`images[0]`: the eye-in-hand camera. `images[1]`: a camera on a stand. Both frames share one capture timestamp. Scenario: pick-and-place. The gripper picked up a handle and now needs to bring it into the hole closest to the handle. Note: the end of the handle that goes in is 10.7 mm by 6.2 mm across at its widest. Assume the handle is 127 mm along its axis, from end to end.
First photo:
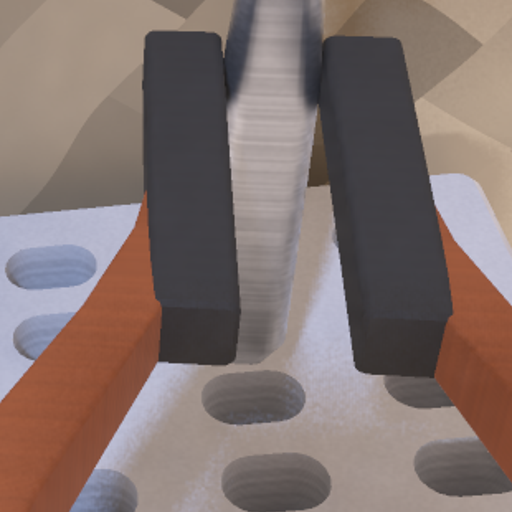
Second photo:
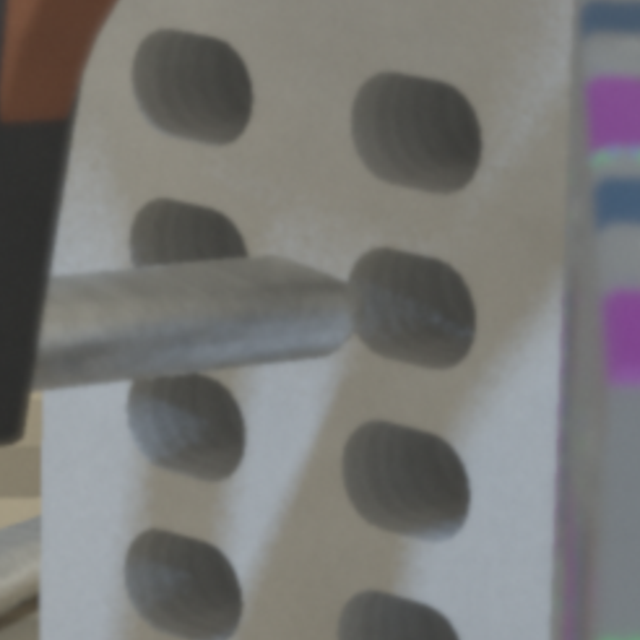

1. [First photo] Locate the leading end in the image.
(238, 352)
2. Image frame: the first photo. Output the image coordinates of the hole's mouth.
(253, 397)
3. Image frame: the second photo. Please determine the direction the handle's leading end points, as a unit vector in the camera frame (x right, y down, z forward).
[0.67, -0.08, 0.73]
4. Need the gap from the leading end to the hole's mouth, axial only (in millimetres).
11.5
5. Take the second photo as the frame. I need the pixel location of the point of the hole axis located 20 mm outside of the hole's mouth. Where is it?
(231, 352)
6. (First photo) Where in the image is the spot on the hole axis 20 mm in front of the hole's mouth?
(254, 284)
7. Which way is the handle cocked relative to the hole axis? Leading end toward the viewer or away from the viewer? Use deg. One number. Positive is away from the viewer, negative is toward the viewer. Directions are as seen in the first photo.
4
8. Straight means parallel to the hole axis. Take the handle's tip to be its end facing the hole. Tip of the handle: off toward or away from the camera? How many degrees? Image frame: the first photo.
Away, 4°
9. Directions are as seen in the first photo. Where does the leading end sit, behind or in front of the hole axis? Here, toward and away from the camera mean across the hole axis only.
In front
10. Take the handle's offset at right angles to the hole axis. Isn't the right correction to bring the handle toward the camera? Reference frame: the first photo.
No
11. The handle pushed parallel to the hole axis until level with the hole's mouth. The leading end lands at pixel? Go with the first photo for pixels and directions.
(238, 415)
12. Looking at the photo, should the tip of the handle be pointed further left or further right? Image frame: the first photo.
It should be pointed further right.
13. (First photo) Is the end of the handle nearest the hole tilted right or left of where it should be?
left
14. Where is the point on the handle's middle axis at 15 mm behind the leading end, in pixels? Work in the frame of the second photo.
(187, 317)
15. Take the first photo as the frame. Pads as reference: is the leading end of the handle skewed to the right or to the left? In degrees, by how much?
0 degrees
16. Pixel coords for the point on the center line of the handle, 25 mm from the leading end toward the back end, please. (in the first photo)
(255, 210)
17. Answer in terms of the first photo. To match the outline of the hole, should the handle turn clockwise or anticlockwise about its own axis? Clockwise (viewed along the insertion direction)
Anticlockwise
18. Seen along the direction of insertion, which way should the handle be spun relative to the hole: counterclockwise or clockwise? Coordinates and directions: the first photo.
It should be spun counterclockwise.
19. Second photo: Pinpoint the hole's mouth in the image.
(410, 308)
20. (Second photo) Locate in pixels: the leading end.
(334, 302)
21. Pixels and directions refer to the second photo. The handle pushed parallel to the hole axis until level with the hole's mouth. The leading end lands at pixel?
(435, 278)
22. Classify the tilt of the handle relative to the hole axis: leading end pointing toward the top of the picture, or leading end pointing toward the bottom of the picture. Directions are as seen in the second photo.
Down
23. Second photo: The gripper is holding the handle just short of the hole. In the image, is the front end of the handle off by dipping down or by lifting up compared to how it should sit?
down
